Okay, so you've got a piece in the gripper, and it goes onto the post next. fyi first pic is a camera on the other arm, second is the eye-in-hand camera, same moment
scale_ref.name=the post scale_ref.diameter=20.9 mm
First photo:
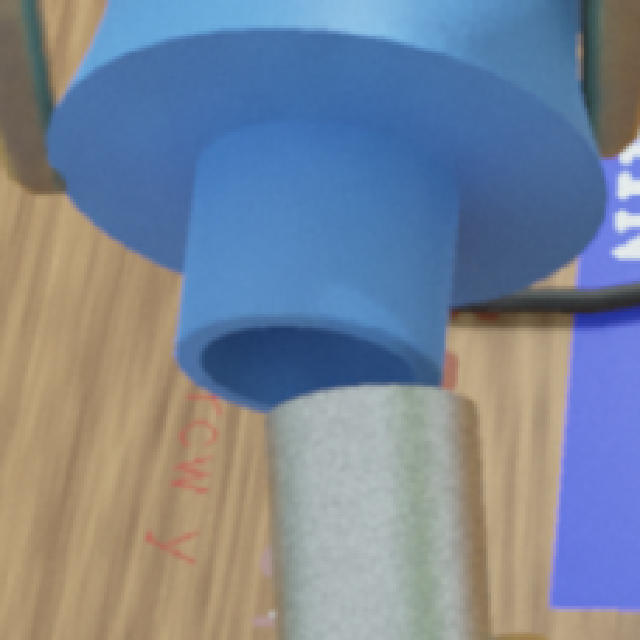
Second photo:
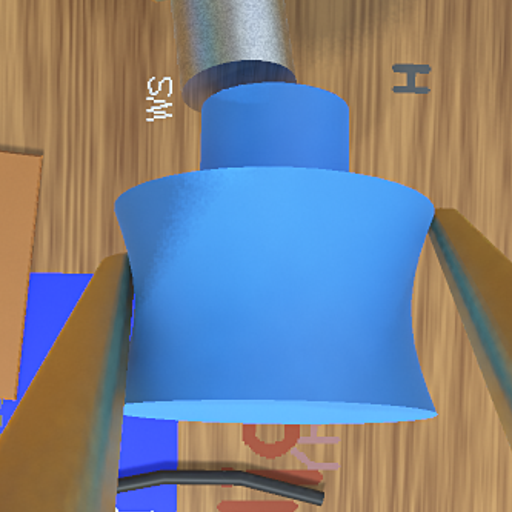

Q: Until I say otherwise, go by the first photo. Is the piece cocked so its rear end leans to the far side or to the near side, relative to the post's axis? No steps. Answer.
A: far side

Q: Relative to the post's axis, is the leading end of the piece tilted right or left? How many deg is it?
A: left, 9°

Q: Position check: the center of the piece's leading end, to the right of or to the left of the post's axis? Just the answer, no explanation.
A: left

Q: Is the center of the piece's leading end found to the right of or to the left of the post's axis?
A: left
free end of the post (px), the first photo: (371, 417)
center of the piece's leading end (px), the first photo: (308, 372)
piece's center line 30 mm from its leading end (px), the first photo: (338, 93)
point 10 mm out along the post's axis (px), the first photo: (366, 318)
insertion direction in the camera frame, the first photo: [0.06, 0.99, -0.11]
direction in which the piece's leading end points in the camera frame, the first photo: [-0.09, 0.98, -0.20]
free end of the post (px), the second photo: (239, 89)
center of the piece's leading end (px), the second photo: (275, 109)
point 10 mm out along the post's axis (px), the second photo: (245, 139)
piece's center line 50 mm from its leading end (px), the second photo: (271, 388)
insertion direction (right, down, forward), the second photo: [-0.12, -0.95, 0.28]
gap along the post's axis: 4.9 mm
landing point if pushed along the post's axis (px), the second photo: (271, 85)
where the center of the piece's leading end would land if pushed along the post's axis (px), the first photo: (311, 421)

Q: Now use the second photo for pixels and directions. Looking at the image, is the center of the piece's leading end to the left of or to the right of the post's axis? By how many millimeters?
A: right, 5.9 mm
